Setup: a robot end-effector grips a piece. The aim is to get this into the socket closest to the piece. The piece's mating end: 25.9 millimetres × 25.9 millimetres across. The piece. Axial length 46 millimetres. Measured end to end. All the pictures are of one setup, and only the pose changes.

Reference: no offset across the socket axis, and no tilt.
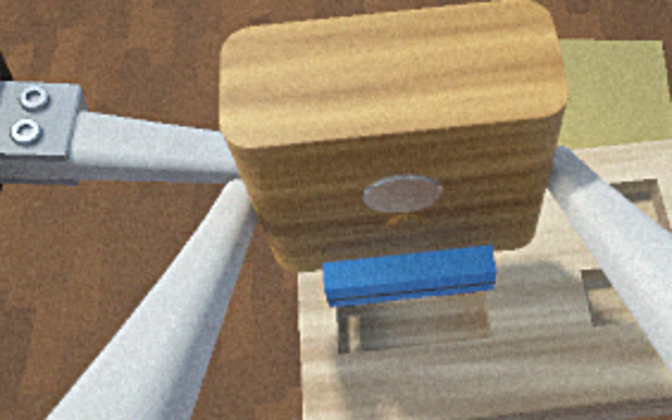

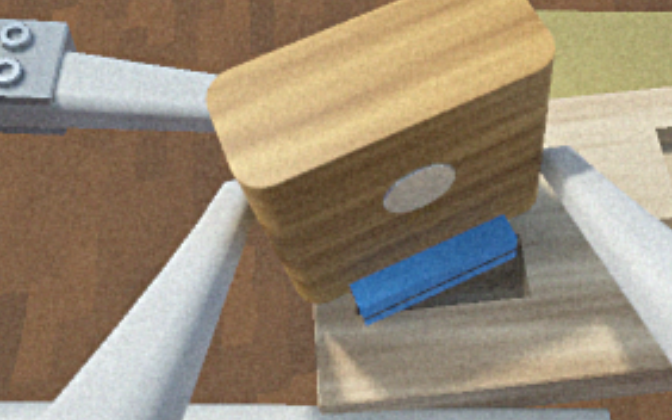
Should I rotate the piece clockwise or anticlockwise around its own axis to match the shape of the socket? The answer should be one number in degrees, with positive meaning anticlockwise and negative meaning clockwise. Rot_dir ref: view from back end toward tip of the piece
-18
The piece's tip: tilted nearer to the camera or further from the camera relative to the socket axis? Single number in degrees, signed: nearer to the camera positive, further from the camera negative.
0
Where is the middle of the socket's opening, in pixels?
(433, 225)
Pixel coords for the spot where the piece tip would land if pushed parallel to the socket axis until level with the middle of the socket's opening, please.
(408, 227)
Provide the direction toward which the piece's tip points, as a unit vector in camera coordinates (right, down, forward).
[0.09, 0.52, 0.85]
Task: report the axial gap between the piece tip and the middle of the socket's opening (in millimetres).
0.6 mm

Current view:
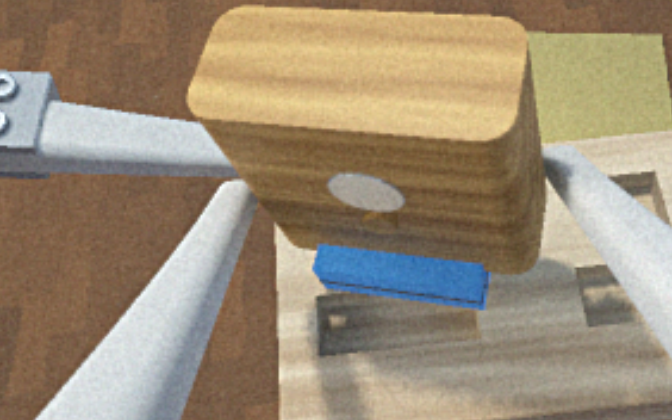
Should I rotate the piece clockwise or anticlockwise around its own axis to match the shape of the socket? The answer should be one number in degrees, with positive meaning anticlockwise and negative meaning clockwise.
18
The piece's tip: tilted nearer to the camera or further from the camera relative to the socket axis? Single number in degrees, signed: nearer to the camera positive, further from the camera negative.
2
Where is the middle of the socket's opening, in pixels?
(392, 270)
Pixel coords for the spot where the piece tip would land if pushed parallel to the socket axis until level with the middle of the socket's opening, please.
(421, 257)
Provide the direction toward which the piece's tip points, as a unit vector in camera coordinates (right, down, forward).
[0.20, 0.53, 0.82]
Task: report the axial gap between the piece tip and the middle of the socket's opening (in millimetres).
13.4 mm

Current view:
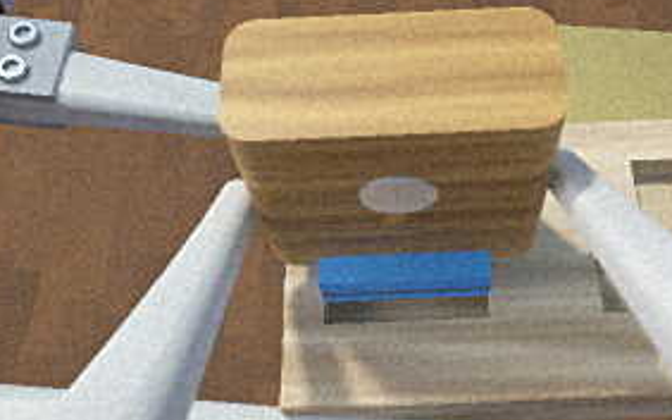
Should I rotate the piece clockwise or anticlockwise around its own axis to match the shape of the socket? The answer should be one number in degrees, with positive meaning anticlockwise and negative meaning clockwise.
0
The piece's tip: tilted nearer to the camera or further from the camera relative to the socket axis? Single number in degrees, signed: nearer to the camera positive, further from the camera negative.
0
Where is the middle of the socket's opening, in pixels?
(405, 242)
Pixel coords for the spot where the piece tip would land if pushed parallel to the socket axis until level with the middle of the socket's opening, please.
(405, 241)
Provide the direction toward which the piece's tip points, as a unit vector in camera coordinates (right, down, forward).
[0.04, 0.52, 0.85]
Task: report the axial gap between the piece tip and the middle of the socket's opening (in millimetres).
6.8 mm

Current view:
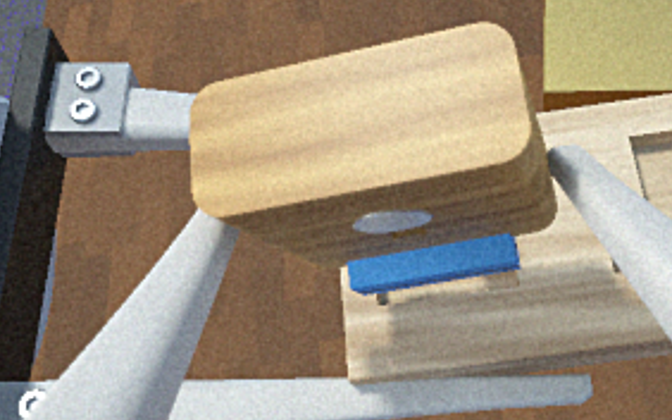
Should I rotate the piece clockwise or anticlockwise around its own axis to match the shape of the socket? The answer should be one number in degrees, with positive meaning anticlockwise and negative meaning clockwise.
0
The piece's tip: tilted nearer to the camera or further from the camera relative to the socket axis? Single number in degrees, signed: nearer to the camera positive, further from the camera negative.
-5
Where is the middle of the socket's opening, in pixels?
(439, 228)
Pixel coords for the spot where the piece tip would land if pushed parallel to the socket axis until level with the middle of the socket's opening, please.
(444, 257)
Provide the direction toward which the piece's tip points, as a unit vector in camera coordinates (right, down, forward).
[0.25, 0.33, 0.91]
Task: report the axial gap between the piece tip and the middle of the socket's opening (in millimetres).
28.8 mm
